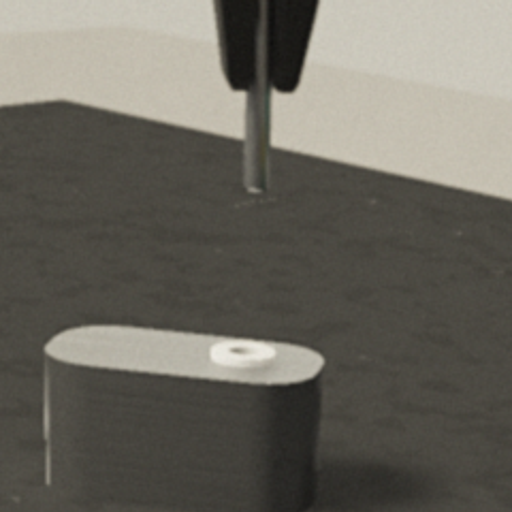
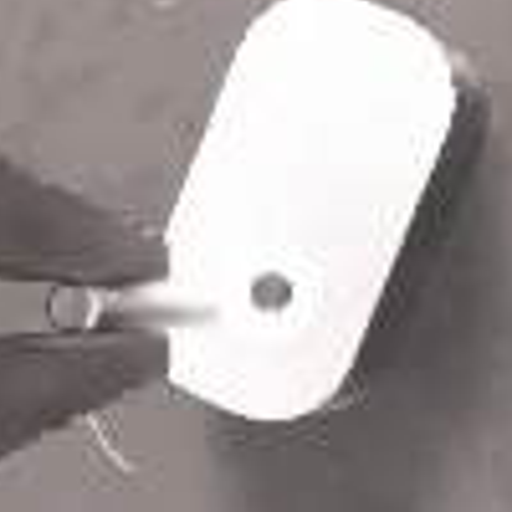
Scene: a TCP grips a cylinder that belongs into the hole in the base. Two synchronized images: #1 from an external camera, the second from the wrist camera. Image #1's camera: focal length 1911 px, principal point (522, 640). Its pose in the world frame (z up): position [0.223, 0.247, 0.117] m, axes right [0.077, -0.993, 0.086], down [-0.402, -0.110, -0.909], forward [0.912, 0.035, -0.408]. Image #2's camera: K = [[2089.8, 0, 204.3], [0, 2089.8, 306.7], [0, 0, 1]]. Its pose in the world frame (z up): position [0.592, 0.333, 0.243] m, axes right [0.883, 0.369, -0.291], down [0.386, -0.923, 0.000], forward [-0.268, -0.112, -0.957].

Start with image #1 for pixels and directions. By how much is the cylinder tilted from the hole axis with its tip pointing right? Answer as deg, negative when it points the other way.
0

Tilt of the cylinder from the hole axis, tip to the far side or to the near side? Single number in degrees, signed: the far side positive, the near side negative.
0

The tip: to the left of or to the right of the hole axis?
right

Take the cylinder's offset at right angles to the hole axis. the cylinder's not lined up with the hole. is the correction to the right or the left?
to the left
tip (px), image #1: (256, 189)
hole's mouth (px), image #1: (243, 350)
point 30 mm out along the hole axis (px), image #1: (248, 173)
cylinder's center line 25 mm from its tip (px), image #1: (260, 32)
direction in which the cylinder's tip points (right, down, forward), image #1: [-0.09, 0.91, 0.41]
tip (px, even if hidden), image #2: (201, 307)
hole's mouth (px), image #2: (269, 292)
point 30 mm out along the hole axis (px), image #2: (186, 290)
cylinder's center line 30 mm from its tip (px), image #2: (93, 307)
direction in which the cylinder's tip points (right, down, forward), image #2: [0.29, 0.00, 0.96]
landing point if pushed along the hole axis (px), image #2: (275, 307)
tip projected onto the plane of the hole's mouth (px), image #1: (251, 349)
